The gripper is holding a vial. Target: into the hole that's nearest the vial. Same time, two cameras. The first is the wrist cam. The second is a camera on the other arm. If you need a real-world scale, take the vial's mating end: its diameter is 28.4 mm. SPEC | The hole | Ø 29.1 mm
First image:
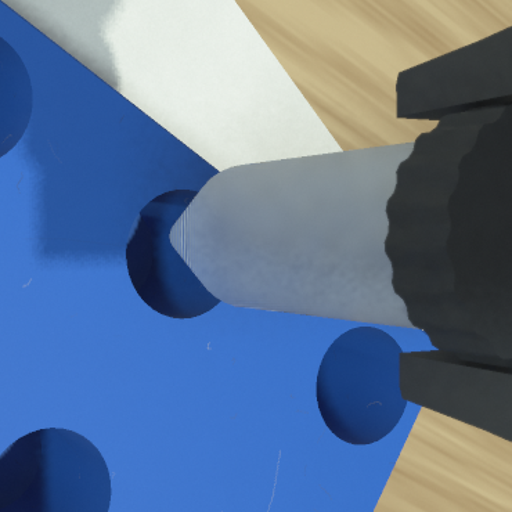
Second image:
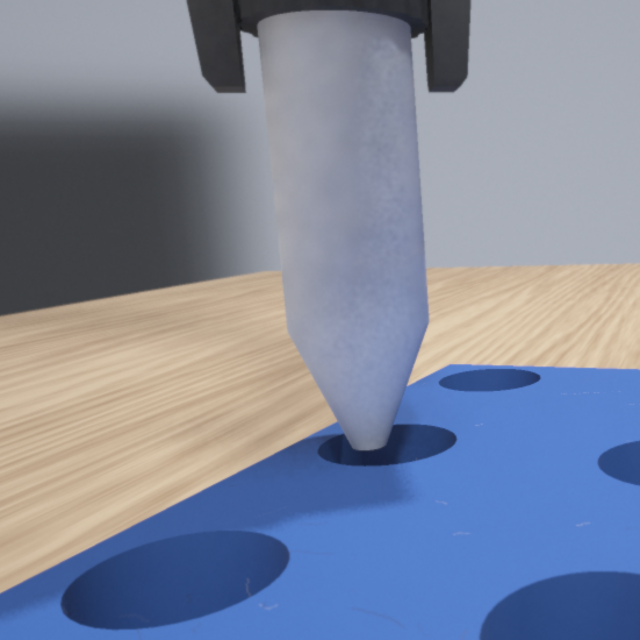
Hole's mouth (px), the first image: (183, 253)
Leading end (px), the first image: (183, 236)
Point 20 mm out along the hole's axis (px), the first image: (233, 255)
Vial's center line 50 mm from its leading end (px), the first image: (329, 235)
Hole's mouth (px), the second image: (388, 443)
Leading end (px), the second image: (369, 445)
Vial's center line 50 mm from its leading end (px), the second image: (349, 203)
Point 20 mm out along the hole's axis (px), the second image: (381, 350)
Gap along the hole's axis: 0.2 mm
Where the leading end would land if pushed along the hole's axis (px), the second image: (369, 445)
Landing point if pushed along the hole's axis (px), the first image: (183, 236)
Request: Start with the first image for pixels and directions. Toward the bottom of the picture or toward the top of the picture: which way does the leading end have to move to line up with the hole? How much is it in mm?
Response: Down, 3.9 mm
